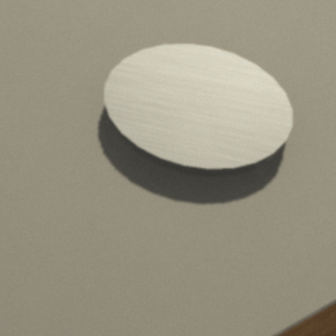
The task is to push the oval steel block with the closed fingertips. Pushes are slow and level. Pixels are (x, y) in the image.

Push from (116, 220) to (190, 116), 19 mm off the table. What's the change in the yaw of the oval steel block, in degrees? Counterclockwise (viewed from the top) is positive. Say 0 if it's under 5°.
0
